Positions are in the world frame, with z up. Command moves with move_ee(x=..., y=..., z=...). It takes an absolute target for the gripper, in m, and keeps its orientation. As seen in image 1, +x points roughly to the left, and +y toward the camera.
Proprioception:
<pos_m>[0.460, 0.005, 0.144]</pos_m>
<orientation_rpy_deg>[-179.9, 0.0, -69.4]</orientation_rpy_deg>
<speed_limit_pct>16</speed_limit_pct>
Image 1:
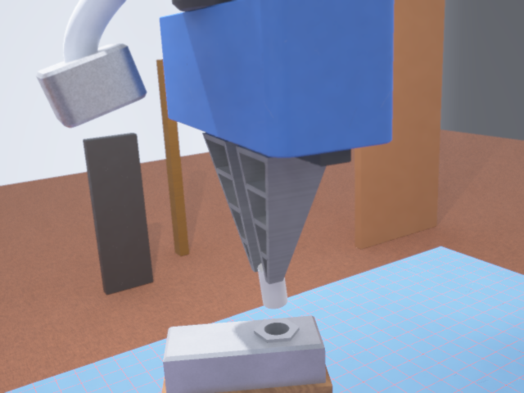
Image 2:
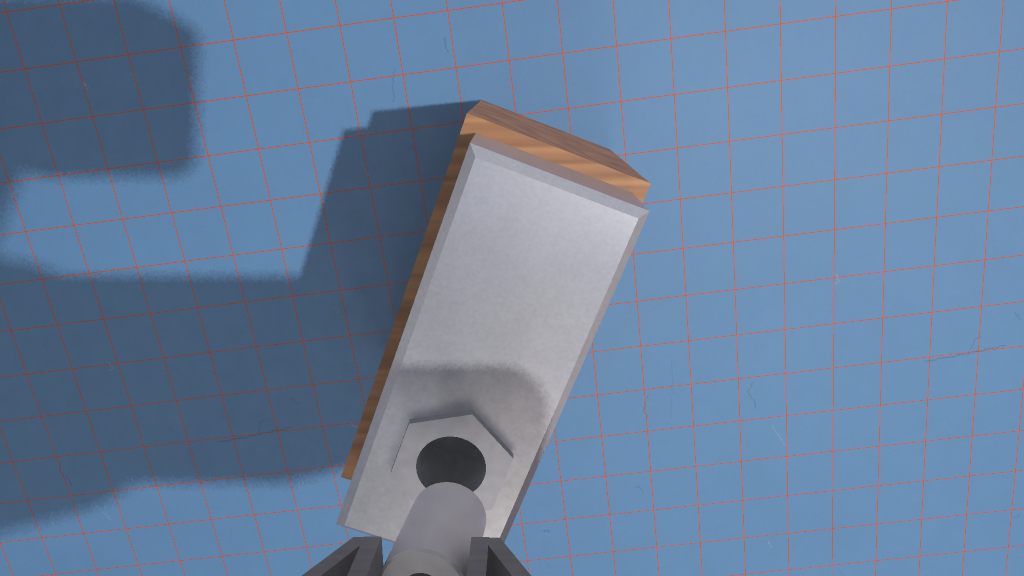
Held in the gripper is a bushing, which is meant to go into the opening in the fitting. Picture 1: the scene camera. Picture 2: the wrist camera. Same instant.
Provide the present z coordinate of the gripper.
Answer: 0.144 m
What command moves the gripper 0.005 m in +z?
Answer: move_ee(x=0.460, y=0.005, z=0.149)
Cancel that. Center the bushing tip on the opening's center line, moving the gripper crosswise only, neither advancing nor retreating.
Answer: move_ee(x=0.460, y=0.006, z=0.144)
